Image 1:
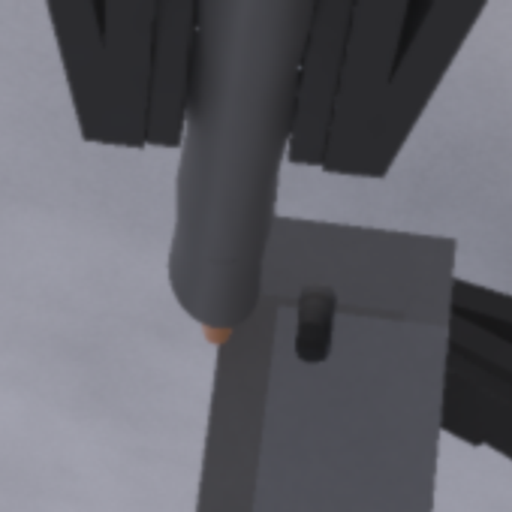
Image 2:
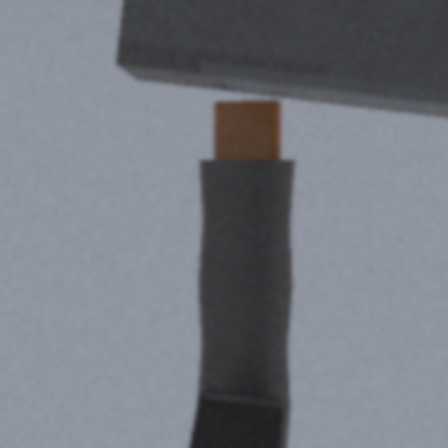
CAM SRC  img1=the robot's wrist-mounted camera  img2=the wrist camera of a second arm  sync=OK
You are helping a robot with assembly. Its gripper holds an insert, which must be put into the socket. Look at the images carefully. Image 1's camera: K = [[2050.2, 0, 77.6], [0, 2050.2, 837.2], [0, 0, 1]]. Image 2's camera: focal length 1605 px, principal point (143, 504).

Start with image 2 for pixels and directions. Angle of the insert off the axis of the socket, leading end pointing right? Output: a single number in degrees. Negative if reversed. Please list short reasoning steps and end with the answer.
Leading end at (247, 100)
20 mm back along its center line: (244, 328)
If it were straight, that would be at (217, 326)
The difference has a component of 26.7 px right
At about 11.11 px/mm, that's 26.7 / 11.11 = 2.4 mm
Its rear end leans asin(2.4 / 20) = 7° that way, so its leading end points left
=> -7
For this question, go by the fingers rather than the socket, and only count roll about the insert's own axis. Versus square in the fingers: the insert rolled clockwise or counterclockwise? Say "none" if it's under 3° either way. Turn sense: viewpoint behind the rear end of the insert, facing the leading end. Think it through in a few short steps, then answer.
Across its leading end, its midline runs from (215, 101) to (281, 99)
Square in the fingers, that would run from (211, 100) to (283, 100)
So it's rolled about 22° counterclockwise
=> counterclockwise
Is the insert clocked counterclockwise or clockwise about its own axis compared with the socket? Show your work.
Across its leading end, its midline runs from (215, 101) to (281, 99)
Matched to the socket, that would run from (211, 100) to (283, 100)
So it's rolled about 22° counterclockwise
=> counterclockwise
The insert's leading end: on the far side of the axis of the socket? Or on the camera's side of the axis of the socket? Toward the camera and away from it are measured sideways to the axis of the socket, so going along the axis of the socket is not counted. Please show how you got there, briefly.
Image 2: leading end at (247, 100), socket at (241, 88)
Image 1: leading end at (208, 308), socket at (315, 322)
Let g be the gap along the axis, d the offset away from image 2's camera, and s the offset to the right in image 2
s ≈ 0.6 mm
In image 2 it looks 0.9 mm out along the axis: 1.0 g + 0.05 d = 0.9
In image 1 it looks -8.1 mm across the axis (right is positive): -1.0 d + 0.05 s = -8.1
Solving: g = 0.5 mm, d = 8.1 mm
=> far side
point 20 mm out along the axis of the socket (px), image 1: (353, 146)
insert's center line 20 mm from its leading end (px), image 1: (230, 161)
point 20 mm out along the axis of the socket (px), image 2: (210, 328)
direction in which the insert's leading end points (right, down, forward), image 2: [0.00, -0.98, -0.19]
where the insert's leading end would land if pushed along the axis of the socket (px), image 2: (248, 94)
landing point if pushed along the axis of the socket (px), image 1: (208, 312)
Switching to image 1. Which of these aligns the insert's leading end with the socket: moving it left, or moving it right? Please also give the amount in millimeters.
8.2 mm right
